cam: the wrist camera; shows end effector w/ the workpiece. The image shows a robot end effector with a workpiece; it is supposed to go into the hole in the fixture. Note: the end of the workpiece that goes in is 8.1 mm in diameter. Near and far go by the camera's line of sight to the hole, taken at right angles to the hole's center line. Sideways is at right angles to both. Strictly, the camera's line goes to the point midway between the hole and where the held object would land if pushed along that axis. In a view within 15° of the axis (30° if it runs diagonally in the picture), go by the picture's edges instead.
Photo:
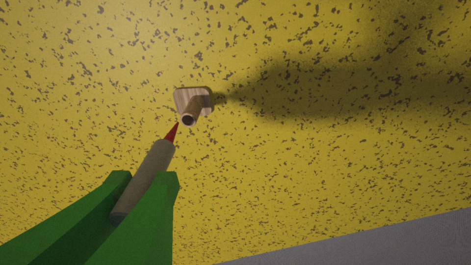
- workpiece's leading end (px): (178, 122)
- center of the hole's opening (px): (187, 120)
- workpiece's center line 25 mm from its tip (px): (167, 143)
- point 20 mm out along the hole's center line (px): (180, 135)
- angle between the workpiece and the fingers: 0°
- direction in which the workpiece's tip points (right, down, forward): [0.05, -0.57, 0.82]
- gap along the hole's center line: 5.7 mm
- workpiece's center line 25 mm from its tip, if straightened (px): (166, 142)
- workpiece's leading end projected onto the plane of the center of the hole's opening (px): (180, 118)

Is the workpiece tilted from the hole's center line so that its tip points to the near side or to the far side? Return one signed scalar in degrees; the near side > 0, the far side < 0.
1

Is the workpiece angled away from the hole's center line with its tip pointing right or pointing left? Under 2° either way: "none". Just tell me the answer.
none

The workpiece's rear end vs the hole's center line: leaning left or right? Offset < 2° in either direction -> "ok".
ok
